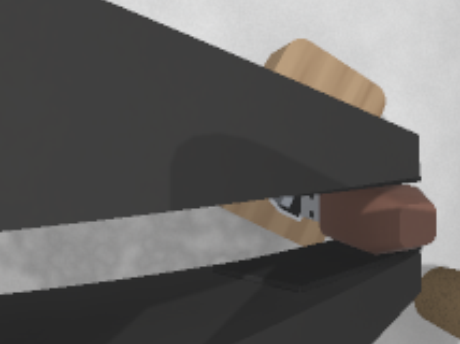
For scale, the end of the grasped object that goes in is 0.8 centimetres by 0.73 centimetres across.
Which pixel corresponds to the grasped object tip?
(316, 200)
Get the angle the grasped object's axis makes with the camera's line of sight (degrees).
26°
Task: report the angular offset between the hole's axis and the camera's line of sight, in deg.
20°
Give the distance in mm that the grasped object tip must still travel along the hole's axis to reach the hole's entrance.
12.5 mm
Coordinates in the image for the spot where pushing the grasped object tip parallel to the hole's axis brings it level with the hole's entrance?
(295, 196)
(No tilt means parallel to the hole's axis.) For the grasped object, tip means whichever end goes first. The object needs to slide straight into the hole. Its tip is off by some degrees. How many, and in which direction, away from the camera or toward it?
2 degrees, toward the camera.
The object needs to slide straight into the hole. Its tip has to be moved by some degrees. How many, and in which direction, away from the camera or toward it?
2 degrees, away from the camera.
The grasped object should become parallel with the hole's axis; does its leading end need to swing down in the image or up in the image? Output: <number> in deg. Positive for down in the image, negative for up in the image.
1
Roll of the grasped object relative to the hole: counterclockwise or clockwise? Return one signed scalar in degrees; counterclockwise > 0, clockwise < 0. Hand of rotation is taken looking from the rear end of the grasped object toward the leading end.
28
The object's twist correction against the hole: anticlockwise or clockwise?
The twist correction is clockwise.
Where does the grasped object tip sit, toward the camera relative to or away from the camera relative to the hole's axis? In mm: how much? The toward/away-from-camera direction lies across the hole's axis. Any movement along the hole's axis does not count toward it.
Away, 0.9 mm
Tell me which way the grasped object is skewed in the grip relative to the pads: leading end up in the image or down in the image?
Up
